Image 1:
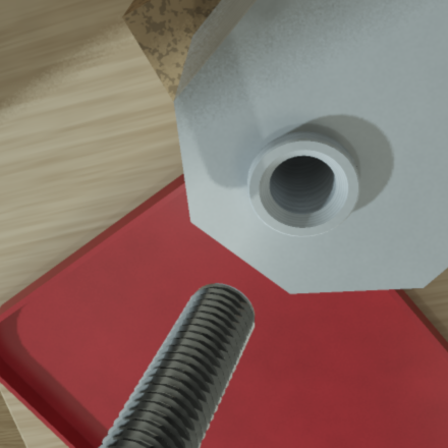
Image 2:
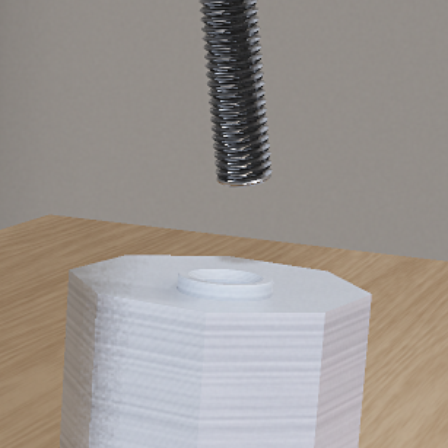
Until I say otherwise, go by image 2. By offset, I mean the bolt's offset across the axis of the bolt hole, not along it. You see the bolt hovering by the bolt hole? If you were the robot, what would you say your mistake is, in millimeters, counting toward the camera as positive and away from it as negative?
+18 mm

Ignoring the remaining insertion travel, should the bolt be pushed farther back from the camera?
Yes.

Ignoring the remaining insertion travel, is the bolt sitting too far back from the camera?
No.

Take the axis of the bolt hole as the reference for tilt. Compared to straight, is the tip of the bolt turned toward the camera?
No

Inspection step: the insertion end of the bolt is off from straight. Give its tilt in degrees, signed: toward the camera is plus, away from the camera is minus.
-11°

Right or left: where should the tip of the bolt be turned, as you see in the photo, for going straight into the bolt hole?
left

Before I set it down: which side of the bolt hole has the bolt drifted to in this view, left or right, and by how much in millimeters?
Right, 3 millimeters

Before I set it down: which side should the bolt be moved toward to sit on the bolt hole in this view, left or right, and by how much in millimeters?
Left, 3 millimeters

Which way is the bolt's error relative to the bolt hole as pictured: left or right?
Right
